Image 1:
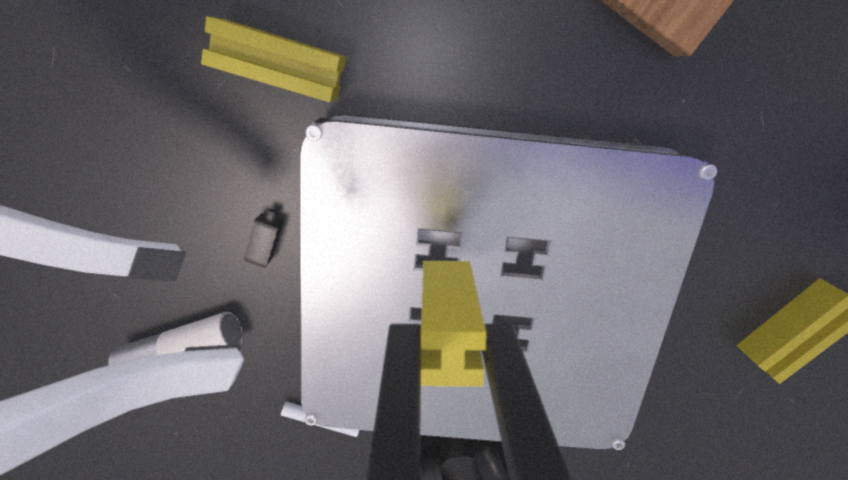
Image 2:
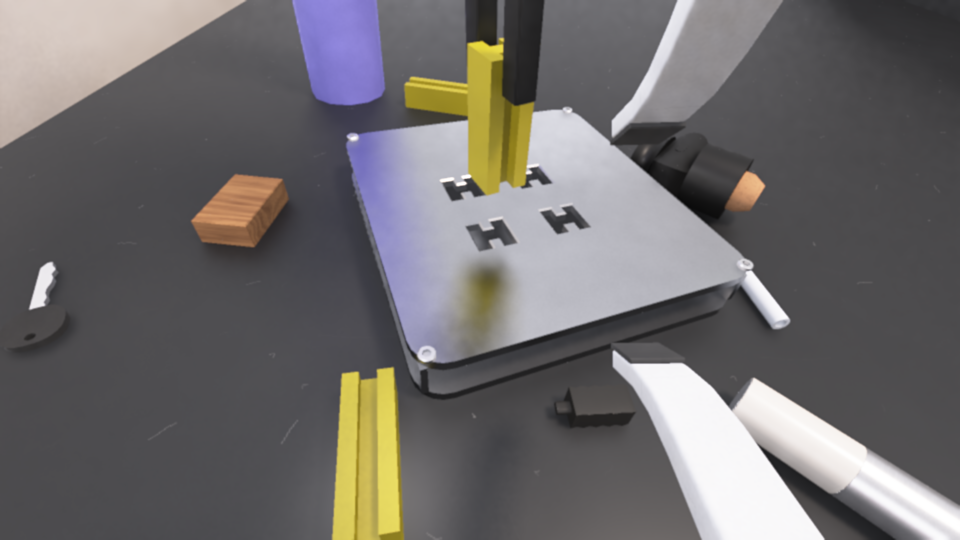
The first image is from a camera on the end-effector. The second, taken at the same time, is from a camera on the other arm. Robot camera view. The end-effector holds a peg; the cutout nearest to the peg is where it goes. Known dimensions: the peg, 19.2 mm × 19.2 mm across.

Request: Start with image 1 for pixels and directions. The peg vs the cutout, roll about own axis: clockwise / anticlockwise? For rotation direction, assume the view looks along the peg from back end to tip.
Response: Anticlockwise

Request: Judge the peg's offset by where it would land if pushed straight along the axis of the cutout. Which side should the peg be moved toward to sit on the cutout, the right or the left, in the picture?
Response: left

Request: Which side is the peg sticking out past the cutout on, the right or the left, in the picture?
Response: right

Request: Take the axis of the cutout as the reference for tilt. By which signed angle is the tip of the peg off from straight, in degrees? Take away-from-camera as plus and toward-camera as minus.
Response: +2.5°

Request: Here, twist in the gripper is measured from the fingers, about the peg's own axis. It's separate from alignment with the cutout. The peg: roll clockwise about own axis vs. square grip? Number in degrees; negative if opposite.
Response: 0.0
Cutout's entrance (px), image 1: [438, 251]
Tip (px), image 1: [446, 282]
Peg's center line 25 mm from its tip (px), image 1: [448, 311]
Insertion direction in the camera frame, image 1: [0.01, -0.37, 0.93]
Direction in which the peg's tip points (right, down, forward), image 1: [0.01, -0.33, 0.94]
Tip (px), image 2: [496, 179]
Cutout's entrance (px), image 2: [491, 233]
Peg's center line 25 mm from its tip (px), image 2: [498, 128]
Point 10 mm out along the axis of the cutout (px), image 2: [493, 217]
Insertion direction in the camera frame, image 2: [-0.05, 0.72, 0.70]
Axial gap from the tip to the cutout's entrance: 29.6 mm
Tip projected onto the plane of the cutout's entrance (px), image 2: [491, 229]
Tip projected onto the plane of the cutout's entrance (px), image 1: [443, 254]
